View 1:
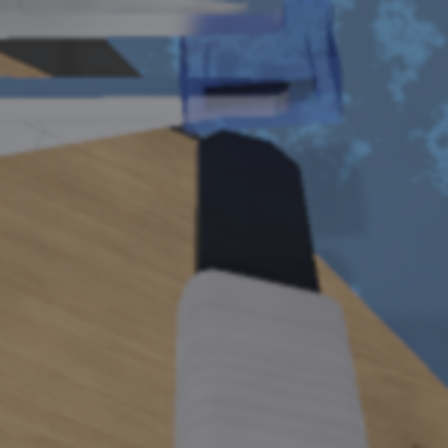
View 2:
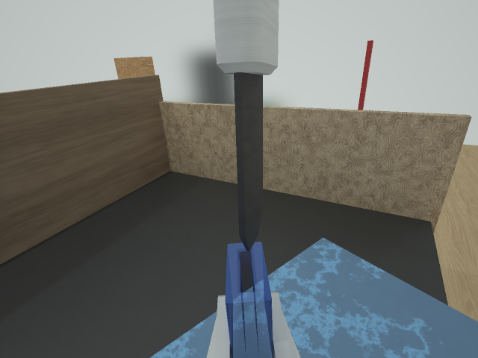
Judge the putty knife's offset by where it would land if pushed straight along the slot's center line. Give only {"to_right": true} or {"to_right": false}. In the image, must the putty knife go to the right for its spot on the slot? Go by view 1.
{"to_right": true}

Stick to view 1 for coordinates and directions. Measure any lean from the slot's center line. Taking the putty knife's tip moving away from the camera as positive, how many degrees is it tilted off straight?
-2°

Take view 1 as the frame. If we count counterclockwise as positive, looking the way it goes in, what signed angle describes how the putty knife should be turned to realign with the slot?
21°

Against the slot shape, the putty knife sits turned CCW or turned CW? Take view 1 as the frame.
CW

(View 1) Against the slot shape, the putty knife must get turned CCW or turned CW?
CCW

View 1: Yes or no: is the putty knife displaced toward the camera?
No
